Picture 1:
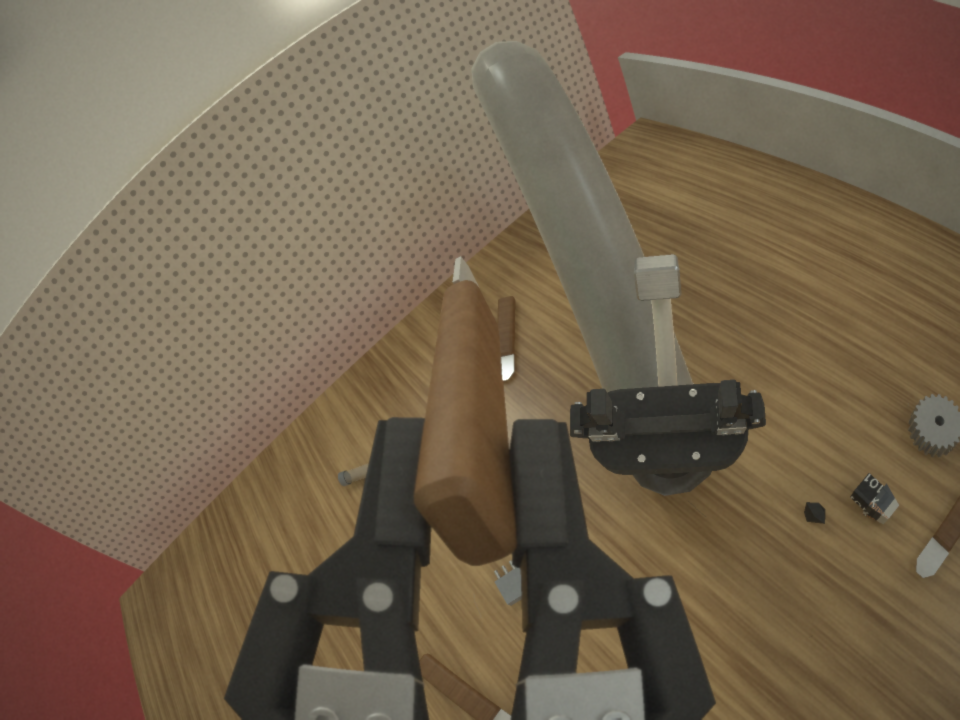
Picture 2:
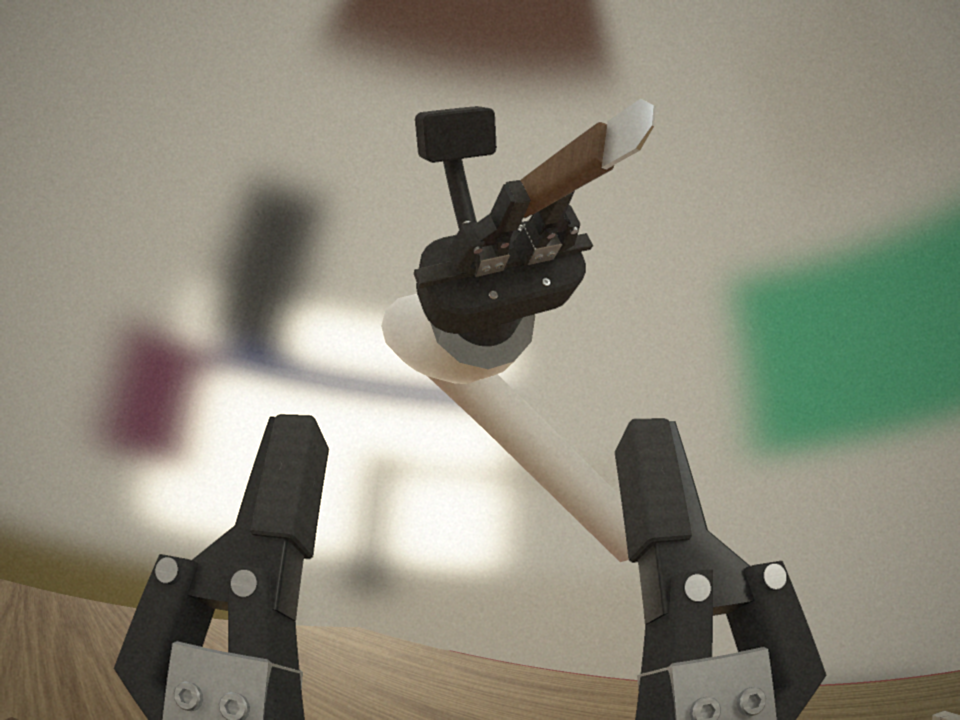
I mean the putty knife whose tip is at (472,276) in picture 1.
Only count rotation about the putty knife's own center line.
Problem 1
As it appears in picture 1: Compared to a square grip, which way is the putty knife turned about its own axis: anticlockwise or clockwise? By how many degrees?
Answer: 26° anticlockwise
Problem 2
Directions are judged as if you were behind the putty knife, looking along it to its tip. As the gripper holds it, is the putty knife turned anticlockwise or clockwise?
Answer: Anticlockwise
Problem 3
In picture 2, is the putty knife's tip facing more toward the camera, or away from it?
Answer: Toward
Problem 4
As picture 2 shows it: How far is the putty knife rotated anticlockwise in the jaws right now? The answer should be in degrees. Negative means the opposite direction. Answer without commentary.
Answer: -26
